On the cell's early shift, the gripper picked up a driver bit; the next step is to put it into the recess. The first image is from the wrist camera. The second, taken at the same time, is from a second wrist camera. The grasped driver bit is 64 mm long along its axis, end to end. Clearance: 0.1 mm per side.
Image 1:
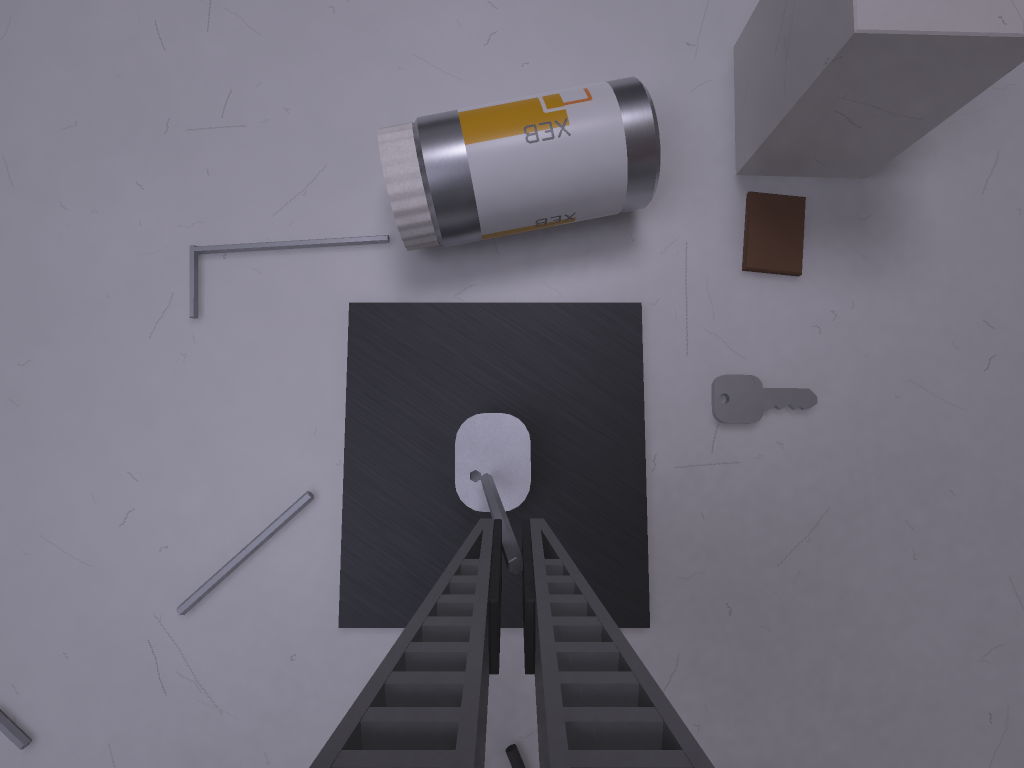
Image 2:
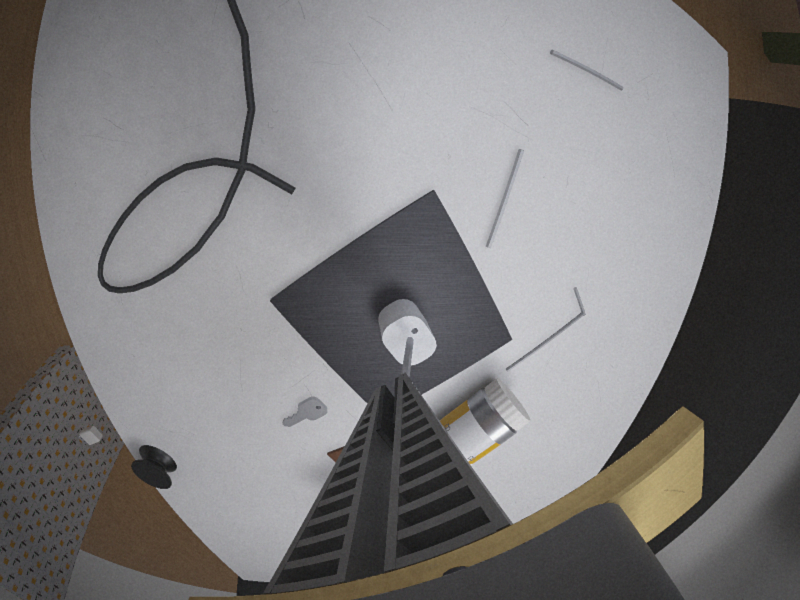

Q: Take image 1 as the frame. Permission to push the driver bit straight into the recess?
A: No. Swing the driver bit's back end 8 degrees to the left and 13 degrees toward the top of the picture, pivoting on its leading end. Shift the driver bit 4.0 mm to the left. Then guide it straight in.

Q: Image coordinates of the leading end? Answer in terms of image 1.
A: (486, 478)

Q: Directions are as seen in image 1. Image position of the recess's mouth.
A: (475, 476)

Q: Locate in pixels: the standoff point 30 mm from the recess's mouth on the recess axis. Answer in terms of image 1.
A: (468, 482)

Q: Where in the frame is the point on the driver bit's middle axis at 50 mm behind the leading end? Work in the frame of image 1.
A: (507, 539)

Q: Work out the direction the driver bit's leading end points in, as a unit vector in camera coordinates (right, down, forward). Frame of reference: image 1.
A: [-0.15, -0.13, 0.98]

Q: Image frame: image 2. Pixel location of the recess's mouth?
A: (414, 331)

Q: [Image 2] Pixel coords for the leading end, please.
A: (410, 339)

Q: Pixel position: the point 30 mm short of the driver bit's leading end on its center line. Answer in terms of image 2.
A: (406, 367)

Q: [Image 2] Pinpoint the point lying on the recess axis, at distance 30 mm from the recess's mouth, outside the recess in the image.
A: (426, 362)

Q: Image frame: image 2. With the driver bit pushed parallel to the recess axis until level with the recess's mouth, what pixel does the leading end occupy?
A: (408, 334)

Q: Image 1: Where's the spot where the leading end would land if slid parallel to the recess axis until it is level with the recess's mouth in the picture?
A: (487, 477)

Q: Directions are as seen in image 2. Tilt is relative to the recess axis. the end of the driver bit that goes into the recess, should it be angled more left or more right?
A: left

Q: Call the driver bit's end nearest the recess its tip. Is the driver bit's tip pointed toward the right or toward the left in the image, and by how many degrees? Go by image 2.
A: Toward the right, 11°
